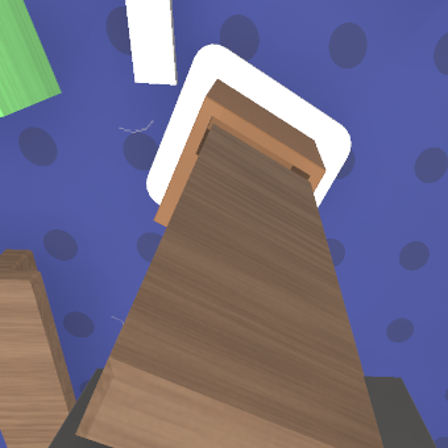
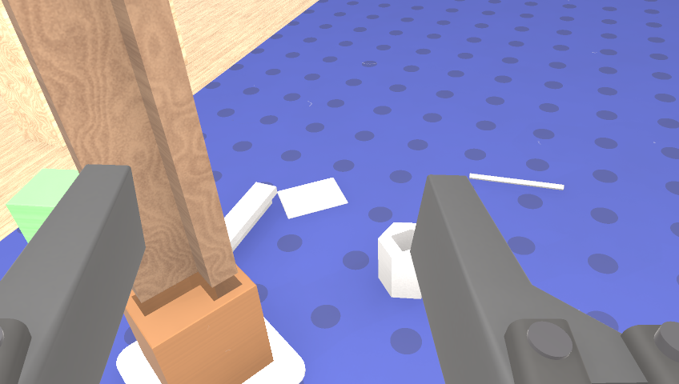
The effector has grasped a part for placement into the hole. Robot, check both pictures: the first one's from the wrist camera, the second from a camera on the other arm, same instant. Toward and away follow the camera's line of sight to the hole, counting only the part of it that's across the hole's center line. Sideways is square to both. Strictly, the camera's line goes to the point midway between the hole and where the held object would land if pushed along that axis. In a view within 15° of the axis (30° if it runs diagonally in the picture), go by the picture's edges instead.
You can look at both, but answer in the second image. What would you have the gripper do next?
It's lined up and straight, so guide it straight in.
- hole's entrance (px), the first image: (238, 196)
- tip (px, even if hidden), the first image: (239, 201)
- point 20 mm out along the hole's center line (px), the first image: (236, 214)
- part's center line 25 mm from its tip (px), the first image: (236, 225)
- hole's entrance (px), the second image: (180, 282)
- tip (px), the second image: (178, 273)
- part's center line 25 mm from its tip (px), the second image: (161, 227)
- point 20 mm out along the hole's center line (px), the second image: (168, 248)
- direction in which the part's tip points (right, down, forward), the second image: [0.06, 0.79, 0.60]
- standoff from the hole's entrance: 5.9 mm
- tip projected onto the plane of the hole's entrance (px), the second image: (181, 282)
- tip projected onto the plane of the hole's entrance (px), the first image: (239, 196)
